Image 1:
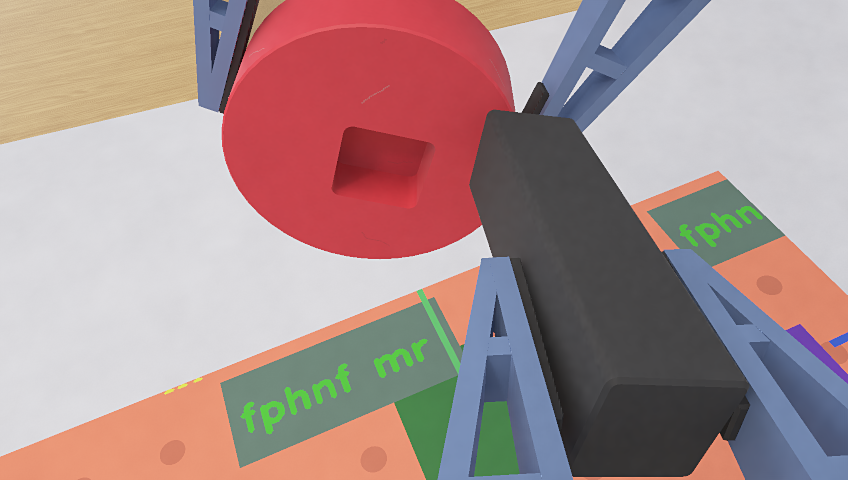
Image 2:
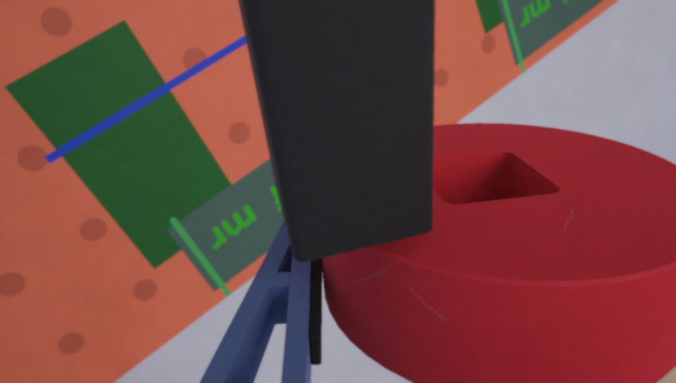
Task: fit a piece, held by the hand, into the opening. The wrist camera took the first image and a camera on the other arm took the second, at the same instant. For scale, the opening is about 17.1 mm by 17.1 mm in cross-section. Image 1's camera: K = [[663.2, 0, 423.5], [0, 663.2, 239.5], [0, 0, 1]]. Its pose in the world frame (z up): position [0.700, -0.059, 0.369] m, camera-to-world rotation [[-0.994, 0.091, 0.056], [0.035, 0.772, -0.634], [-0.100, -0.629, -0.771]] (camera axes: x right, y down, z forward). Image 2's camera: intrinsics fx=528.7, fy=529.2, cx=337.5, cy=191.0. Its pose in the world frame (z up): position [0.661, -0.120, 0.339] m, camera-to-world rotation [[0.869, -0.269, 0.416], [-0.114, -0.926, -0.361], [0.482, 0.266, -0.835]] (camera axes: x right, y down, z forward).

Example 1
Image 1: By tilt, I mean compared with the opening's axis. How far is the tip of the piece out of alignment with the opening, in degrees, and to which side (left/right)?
7.6 degrees, left
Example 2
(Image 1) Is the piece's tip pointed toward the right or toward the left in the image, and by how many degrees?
Toward the left, 7.6°
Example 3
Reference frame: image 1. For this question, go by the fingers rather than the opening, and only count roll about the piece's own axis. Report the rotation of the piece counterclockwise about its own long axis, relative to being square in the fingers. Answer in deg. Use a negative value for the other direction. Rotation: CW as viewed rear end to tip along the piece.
-10.9
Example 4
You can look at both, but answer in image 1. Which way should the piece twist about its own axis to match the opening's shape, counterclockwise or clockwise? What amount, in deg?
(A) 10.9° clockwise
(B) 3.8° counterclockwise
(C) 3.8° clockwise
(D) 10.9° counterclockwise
C
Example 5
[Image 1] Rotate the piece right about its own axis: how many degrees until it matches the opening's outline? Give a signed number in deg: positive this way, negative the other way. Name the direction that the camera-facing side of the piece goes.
3.8
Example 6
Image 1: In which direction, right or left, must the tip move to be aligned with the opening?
Left
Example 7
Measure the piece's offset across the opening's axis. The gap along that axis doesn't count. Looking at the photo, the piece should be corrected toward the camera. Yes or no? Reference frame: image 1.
No
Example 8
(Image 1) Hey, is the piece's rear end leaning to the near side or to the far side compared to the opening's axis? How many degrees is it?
Near side, 9.0°
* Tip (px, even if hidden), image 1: (520, 153)
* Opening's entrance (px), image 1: (382, 169)
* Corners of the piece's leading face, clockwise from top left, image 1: (489, 110), (572, 120), (548, 193), (470, 186)
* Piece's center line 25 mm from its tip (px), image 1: (560, 236)
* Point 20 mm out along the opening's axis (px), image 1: (376, 247)
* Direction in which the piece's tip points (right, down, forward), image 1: [-0.12, -0.59, 0.80]
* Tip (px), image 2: (349, 208)
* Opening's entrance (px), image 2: (482, 175)
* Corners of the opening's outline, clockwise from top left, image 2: (411, 161), (510, 151), (565, 192), (447, 205)
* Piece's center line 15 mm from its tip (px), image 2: (337, 96)
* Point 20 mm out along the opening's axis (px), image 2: (491, 39)
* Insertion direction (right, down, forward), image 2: [0.05, 0.91, 0.41]
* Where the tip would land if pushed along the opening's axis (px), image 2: (350, 232)
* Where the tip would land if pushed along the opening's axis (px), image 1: (518, 142)
